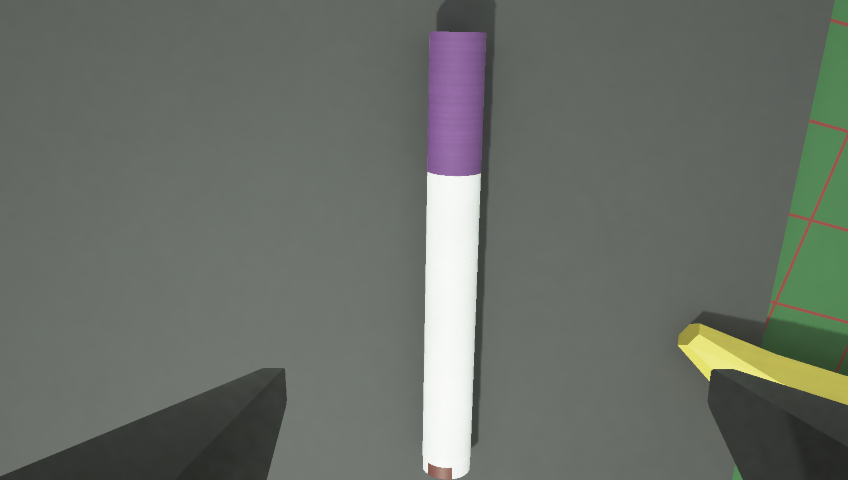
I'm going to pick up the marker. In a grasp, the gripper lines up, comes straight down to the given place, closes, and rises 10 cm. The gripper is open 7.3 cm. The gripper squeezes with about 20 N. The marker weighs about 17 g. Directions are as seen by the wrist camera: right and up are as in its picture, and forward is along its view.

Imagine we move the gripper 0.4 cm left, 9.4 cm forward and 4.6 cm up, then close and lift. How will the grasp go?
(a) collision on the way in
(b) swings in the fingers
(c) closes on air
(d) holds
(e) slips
d
